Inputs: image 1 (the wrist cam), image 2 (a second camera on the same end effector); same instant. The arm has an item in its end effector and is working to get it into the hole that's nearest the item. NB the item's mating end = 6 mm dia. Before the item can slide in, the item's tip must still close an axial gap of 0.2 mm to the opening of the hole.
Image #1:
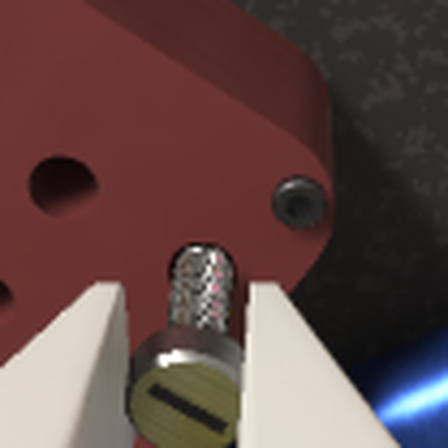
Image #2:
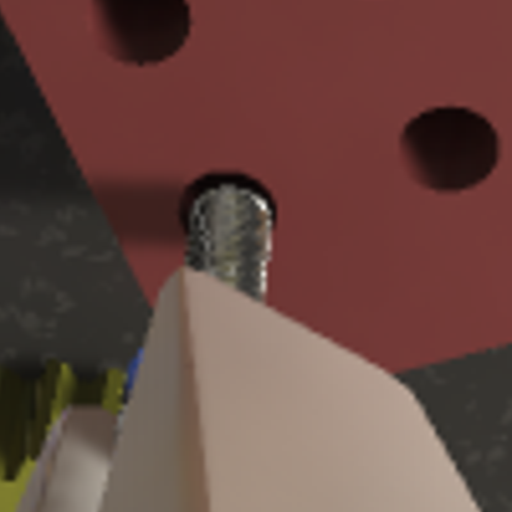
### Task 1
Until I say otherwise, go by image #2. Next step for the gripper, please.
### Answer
It's lined up and straight, so push it straight in.
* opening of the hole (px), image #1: (202, 272)
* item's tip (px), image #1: (204, 269)
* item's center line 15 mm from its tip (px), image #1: (195, 346)
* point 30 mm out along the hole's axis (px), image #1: (182, 442)
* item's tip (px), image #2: (231, 218)
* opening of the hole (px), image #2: (227, 211)
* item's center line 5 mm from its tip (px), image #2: (226, 258)
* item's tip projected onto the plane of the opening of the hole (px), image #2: (231, 216)
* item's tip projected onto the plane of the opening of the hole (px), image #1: (204, 268)

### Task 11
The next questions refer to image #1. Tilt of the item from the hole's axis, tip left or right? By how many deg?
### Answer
0 degrees
